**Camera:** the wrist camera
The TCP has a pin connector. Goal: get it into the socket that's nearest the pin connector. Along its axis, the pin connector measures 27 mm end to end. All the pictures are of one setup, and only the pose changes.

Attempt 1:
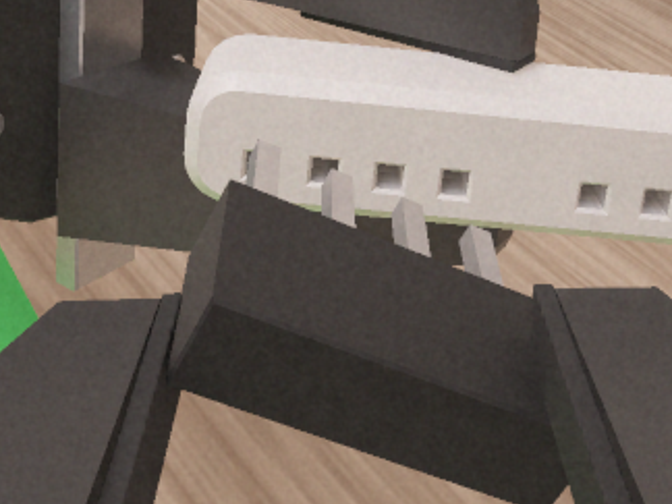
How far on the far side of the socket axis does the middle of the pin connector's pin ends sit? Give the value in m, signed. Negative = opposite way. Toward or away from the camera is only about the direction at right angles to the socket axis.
-0.0064
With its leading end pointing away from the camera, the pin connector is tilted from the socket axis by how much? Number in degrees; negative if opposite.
-9
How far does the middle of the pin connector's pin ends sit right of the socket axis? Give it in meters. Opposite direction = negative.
0.0015
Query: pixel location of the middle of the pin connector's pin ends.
(372, 195)
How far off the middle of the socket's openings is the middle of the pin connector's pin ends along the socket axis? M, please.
0.0176 m

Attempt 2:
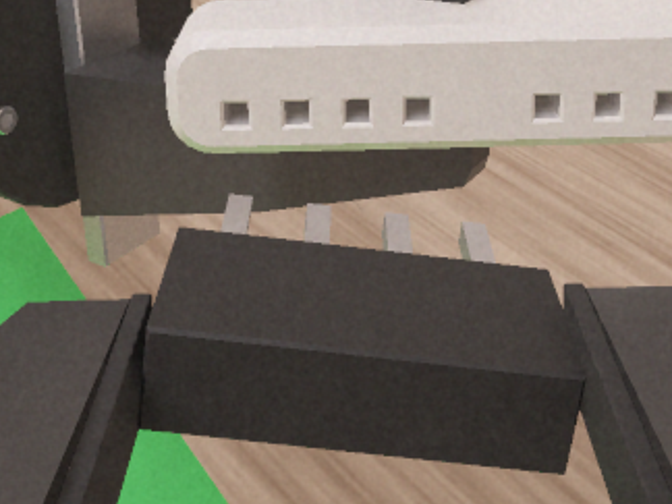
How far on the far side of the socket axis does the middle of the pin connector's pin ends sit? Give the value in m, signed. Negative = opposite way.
-0.0006
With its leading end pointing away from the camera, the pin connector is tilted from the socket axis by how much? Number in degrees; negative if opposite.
0
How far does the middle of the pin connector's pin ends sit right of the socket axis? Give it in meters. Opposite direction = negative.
0.0035
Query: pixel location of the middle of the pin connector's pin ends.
(356, 219)
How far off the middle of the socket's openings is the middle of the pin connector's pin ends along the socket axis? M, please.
0.0285 m

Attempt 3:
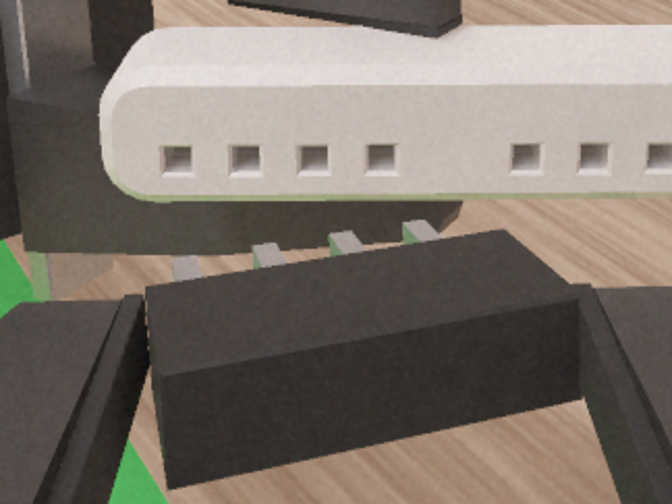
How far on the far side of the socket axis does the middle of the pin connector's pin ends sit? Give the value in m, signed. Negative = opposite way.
0.0018
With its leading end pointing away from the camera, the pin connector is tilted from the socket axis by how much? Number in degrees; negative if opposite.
11
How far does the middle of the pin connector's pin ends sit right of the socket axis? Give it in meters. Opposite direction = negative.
0.0036
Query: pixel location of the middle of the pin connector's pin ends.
(302, 249)
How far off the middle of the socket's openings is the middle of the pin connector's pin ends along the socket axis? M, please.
0.0156 m

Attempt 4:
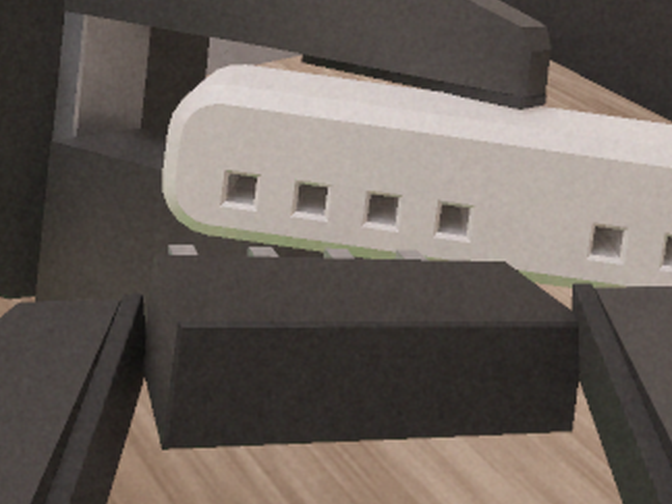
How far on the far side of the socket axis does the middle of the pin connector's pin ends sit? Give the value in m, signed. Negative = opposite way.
0.0036
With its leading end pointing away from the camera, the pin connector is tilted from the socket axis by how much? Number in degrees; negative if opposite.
4
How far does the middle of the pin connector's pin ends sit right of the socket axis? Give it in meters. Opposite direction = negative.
-0.0041
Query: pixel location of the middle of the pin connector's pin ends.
(296, 259)
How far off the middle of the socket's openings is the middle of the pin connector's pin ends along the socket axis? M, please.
0.0092 m

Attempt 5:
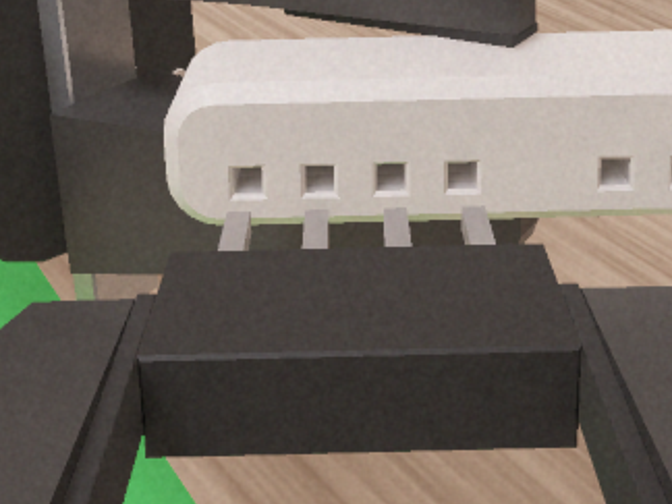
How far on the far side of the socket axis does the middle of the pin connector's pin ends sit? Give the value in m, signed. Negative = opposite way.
0.0000
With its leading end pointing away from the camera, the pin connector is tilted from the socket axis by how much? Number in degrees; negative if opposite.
0
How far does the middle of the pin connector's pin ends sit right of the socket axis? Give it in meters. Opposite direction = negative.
0.0000
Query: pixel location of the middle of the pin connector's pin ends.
(356, 219)
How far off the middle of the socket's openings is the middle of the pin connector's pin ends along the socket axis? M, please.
0.0086 m

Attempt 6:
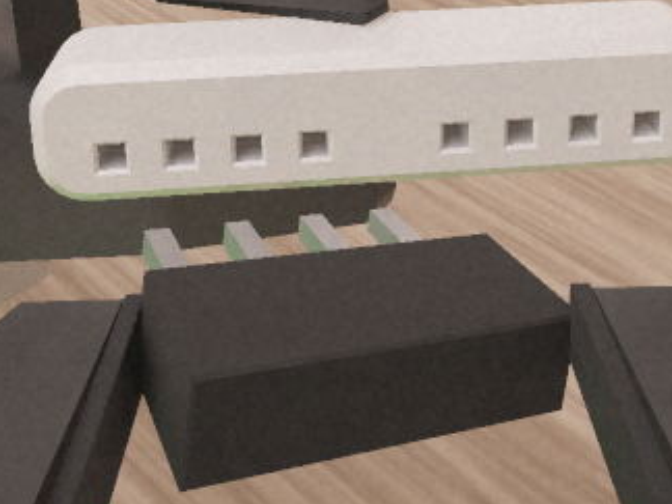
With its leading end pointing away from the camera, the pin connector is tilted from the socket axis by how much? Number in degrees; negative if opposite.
2
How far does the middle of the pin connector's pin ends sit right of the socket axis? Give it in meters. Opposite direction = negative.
0.0067
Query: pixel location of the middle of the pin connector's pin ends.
(273, 229)
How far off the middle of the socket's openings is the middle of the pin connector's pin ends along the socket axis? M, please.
0.0183 m

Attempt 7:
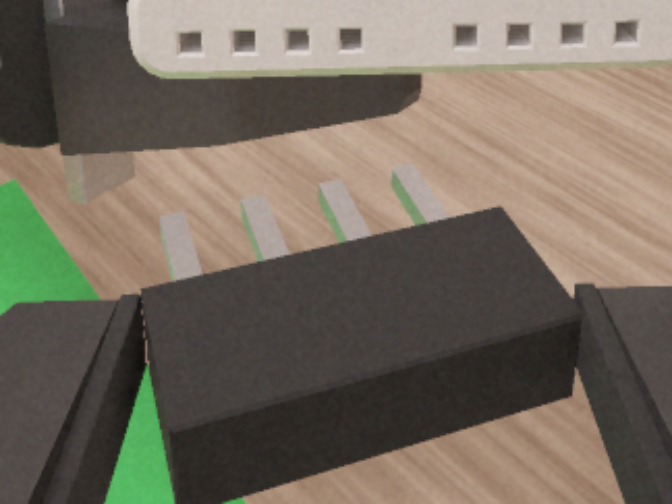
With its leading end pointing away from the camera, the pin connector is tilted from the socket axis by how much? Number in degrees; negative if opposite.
-6
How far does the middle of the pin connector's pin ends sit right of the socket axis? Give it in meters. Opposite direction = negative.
0.0056
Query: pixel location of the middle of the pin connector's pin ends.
(291, 198)
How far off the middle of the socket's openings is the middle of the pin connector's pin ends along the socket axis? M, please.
0.0475 m

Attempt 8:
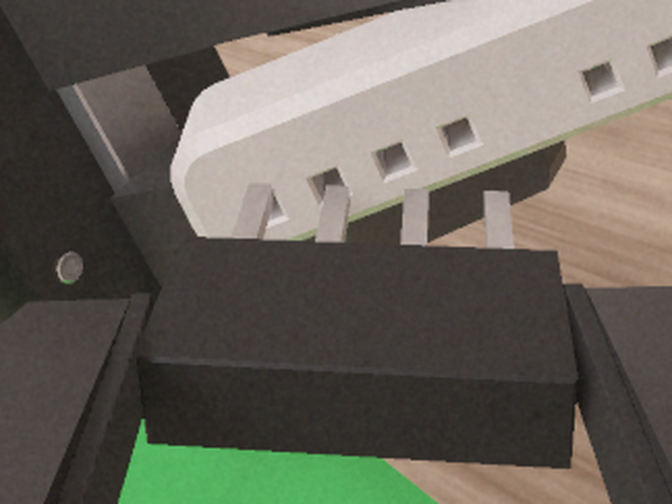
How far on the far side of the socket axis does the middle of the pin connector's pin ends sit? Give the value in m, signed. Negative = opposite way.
-0.0034
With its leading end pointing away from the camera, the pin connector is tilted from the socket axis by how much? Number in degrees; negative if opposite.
-6
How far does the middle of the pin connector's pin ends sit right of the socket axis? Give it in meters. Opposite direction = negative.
0.0015
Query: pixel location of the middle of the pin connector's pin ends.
(377, 197)
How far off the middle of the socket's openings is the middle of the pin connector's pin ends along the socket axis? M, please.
0.0115 m
